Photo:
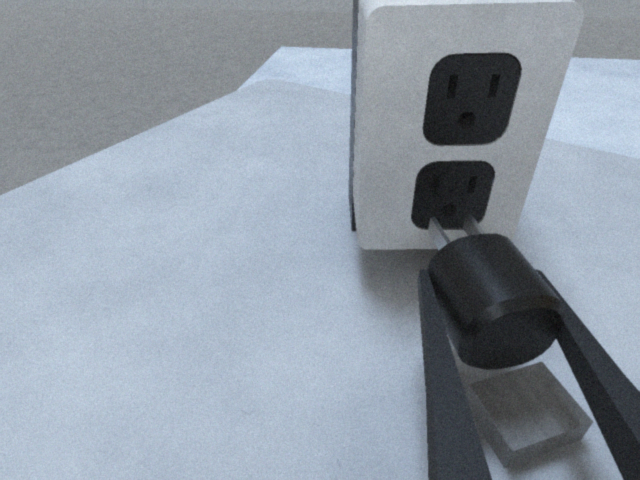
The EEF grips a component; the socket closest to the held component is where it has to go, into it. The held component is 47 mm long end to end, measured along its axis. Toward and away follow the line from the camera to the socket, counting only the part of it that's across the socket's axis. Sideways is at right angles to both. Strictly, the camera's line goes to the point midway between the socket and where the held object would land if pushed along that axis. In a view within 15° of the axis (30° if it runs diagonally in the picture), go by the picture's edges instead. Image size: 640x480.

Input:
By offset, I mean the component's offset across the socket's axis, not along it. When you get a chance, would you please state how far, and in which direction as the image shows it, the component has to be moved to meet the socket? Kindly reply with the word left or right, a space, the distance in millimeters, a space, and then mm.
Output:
right 6.3 mm
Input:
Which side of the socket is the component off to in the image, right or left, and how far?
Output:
Left, 6.3 mm
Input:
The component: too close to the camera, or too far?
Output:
Too far
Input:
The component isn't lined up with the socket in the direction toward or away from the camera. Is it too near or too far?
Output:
Too far
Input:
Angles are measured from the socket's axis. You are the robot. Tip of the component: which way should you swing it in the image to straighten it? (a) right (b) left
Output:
a
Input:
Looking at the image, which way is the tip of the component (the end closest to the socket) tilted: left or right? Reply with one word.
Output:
left
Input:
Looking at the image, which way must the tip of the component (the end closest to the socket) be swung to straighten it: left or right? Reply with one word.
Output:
right
